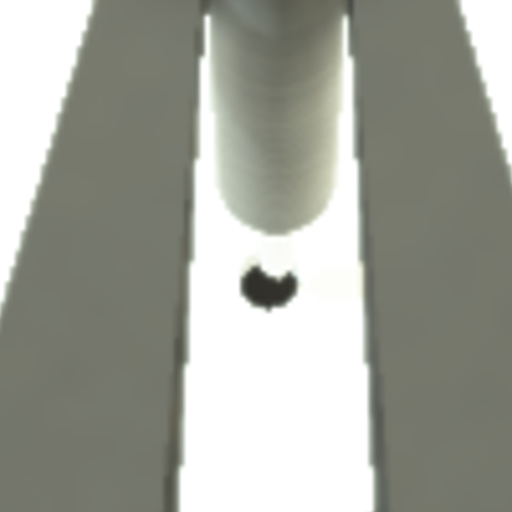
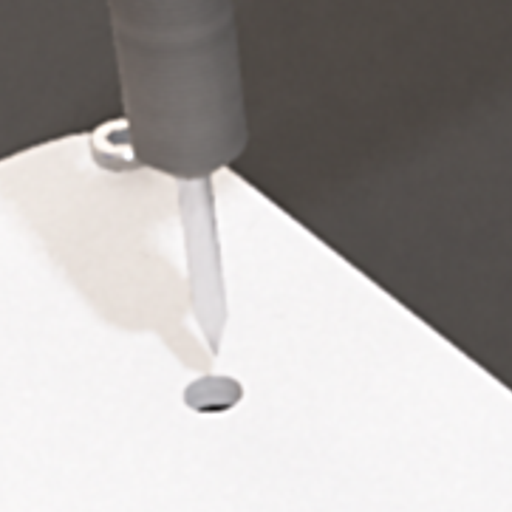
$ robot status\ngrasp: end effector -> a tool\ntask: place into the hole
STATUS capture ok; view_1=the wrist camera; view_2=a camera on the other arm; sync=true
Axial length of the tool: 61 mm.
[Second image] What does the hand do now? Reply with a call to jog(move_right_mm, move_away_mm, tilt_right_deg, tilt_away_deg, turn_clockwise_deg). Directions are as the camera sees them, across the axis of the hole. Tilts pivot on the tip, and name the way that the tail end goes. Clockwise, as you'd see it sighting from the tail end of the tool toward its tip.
jog(-0.6, -0.8, 0, 0, 0)
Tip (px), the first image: [276, 275]
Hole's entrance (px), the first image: [268, 279]
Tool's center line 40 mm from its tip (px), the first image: [276, 50]
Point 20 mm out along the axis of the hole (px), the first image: [268, 179]
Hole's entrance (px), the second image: [213, 393]
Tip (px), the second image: [216, 354]
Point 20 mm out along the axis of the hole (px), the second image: [185, 181]
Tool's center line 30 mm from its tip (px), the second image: [173, 16]
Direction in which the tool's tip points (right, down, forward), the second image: [-0.04, 0.74, 0.67]
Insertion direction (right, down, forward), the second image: [-0.04, 0.74, 0.67]
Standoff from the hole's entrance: 3.2 mm
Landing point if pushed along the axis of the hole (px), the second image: [220, 386]
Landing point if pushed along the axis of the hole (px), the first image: [276, 290]
